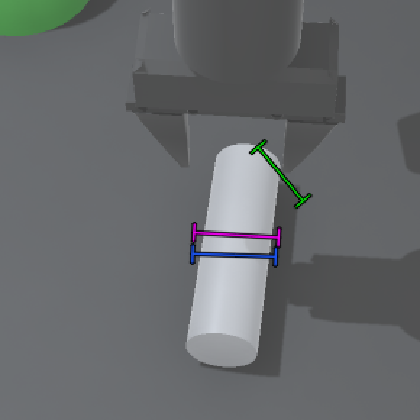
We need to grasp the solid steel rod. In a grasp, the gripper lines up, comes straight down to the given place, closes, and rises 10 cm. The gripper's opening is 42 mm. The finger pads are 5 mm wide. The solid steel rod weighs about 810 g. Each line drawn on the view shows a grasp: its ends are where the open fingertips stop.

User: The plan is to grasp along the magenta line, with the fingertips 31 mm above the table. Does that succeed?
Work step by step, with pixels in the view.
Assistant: Open fingertips: [193, 232] and [278, 237]
Way in: clear.
The fingers overlap it by 4 mm from their tips.
They meet a corner or a slope.
That's too steep for friction to hold.
Answer: No
